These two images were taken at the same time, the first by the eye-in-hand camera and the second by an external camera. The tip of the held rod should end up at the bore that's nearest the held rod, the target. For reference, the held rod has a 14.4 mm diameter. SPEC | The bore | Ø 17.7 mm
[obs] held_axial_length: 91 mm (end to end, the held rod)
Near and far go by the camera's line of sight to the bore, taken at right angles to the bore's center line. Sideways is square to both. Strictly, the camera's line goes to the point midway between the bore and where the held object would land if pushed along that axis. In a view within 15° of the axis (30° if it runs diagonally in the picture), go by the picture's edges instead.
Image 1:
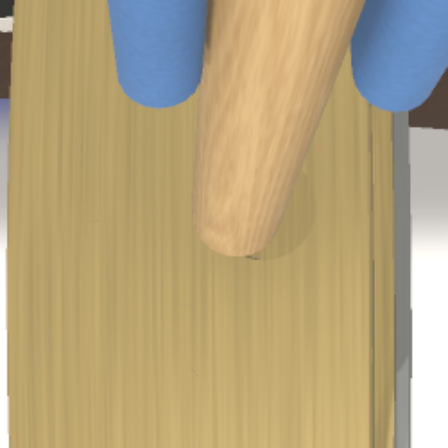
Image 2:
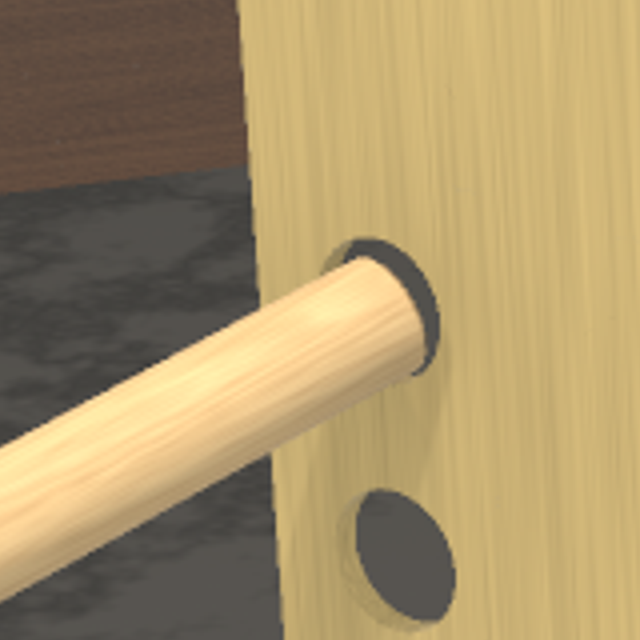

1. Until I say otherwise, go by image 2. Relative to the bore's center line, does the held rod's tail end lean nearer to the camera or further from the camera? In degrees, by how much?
Further, 22°

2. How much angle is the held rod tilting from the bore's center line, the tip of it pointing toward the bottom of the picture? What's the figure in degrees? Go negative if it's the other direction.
-4

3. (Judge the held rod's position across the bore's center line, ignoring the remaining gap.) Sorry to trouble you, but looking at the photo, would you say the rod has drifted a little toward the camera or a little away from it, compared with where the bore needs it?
toward

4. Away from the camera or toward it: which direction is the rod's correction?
Away from the camera.
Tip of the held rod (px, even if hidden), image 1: (236,214)
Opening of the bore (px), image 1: (263,206)
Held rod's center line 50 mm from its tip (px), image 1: (262,94)
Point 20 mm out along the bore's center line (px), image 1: (232,199)
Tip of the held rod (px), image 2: (391,311)
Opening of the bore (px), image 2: (378,311)
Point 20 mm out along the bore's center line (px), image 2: (262,364)
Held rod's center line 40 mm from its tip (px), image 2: (89,476)
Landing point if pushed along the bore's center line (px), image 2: (405,305)
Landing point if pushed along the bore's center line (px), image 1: (239,215)

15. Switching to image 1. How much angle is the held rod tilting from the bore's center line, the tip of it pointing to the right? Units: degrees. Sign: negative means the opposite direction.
-18

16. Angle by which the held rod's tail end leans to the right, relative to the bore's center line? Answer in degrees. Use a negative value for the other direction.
+18

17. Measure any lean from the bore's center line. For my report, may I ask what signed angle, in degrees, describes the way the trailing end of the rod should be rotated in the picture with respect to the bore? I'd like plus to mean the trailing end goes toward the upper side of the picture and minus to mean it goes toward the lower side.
-13°

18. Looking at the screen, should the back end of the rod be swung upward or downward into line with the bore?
downward
